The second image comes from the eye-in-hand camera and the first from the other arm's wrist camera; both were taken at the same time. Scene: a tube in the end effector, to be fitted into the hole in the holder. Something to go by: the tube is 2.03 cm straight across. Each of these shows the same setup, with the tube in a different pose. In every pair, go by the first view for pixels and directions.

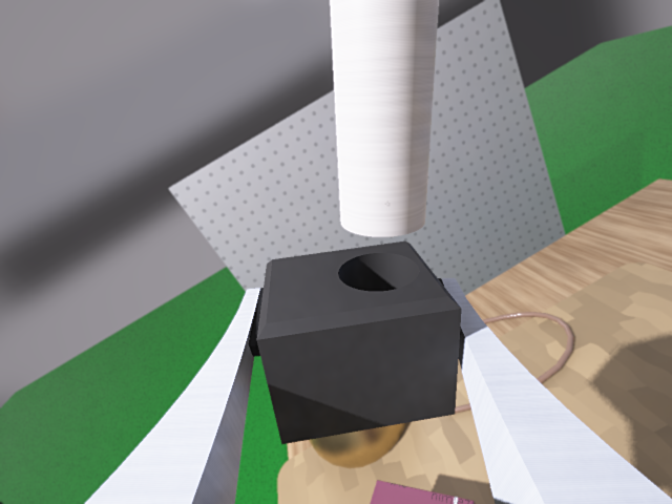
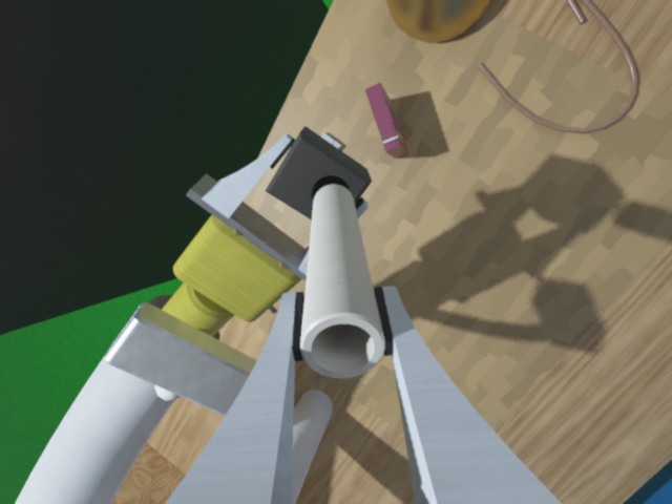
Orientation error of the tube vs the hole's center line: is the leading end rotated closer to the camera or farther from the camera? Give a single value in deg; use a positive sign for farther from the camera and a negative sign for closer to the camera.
1
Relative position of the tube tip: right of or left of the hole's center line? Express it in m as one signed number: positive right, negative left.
0.002
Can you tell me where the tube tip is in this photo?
(382, 220)
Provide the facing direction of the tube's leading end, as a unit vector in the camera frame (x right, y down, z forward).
[0.05, 0.90, 0.44]
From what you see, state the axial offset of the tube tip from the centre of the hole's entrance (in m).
0.014

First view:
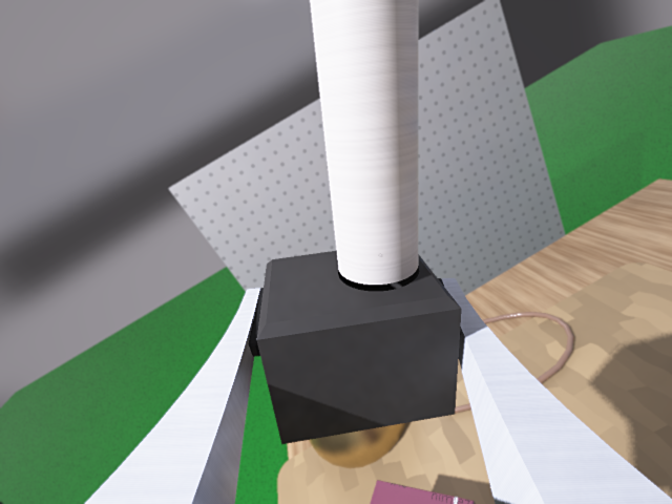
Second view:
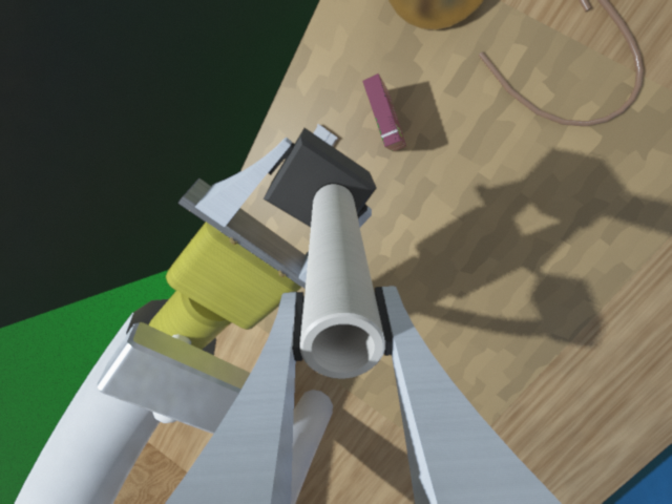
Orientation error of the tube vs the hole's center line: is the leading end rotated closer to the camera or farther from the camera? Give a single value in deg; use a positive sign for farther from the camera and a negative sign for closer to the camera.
0
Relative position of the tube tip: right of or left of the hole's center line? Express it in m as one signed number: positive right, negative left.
0.000
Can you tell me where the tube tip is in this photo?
(377, 264)
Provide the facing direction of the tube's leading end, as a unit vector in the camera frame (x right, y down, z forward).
[0.10, 0.90, 0.42]
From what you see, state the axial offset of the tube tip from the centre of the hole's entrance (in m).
0.002
